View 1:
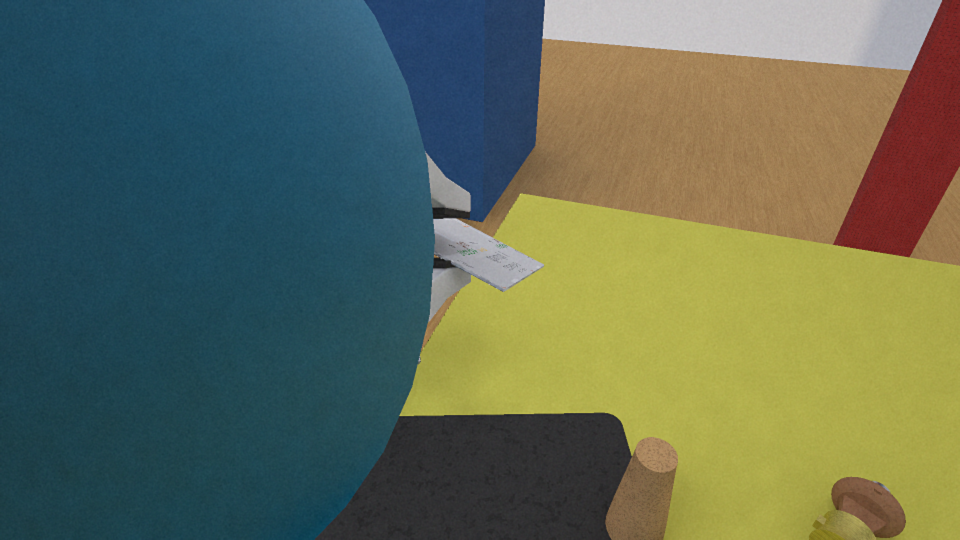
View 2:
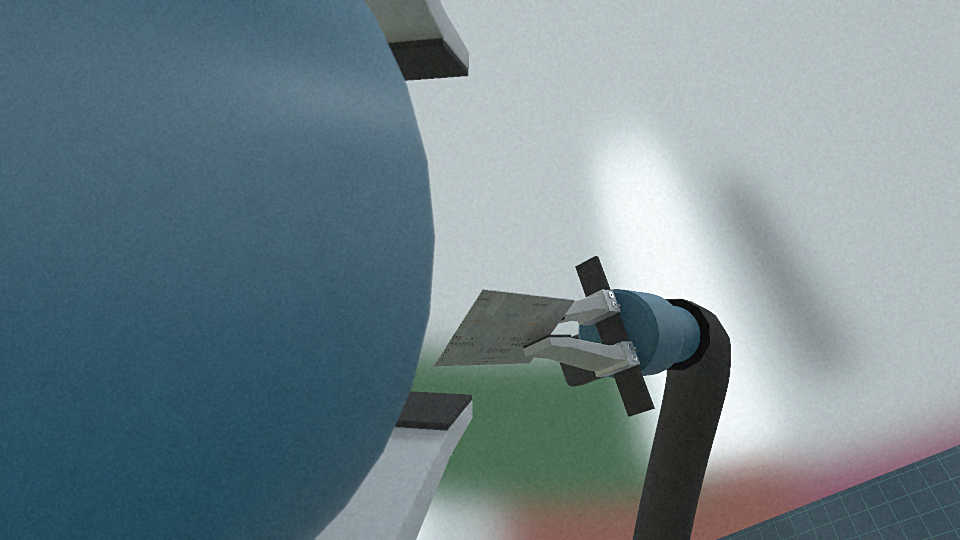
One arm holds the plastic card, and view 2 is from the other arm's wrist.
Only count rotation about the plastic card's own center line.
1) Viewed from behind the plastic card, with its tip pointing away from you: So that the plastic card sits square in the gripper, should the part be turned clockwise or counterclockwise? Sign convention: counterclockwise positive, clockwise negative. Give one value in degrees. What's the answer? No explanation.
28
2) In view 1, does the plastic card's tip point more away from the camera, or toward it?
Away
